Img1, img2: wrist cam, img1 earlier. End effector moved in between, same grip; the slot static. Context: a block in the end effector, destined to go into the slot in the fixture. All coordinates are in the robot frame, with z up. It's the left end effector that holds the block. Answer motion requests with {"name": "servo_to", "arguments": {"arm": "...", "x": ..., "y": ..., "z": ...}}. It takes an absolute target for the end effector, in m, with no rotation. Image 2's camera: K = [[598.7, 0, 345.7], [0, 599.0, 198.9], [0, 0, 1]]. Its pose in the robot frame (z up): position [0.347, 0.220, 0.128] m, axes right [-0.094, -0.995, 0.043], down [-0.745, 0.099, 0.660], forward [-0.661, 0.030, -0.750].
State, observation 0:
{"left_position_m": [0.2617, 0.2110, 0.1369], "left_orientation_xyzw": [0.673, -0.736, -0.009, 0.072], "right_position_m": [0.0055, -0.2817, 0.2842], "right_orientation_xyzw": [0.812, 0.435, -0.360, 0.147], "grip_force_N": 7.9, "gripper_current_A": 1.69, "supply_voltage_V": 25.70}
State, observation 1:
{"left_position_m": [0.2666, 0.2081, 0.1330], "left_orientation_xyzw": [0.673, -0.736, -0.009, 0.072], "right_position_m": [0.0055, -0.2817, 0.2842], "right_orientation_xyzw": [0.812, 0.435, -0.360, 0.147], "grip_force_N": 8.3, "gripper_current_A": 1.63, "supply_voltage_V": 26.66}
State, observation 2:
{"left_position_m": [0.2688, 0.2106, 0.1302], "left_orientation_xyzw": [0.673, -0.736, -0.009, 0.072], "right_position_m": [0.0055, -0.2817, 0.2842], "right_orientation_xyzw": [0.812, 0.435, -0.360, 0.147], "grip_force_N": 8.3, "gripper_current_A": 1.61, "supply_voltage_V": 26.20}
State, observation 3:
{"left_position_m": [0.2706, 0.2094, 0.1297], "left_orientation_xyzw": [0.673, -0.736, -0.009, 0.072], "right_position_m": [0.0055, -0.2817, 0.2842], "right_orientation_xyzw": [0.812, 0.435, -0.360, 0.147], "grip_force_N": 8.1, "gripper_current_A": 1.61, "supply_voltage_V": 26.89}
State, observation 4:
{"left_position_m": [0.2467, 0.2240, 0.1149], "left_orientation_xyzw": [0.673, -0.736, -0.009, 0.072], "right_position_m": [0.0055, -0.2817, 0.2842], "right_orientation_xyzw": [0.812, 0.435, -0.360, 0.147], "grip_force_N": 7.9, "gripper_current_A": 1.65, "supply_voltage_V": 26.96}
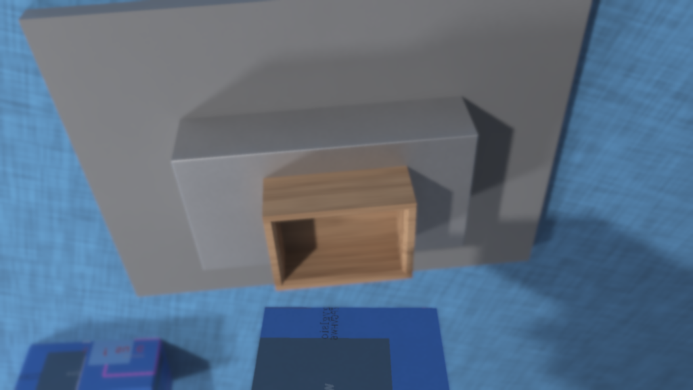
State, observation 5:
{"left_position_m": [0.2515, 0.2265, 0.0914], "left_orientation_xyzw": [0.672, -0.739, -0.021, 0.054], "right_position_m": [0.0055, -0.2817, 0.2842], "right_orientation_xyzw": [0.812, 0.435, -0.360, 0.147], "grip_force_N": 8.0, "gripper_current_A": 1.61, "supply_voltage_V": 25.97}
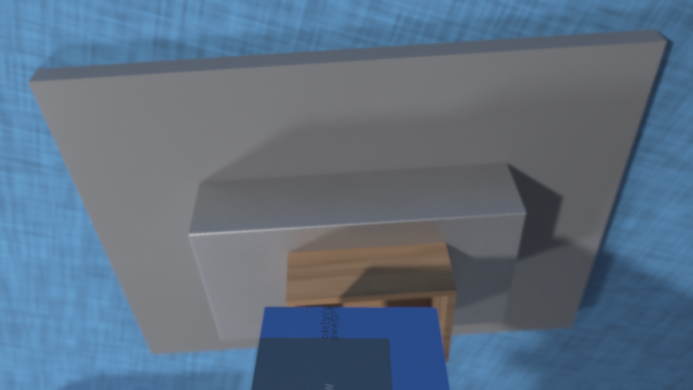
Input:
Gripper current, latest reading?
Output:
1.61 A

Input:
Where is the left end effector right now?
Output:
[0.2515, 0.2265, 0.0914]
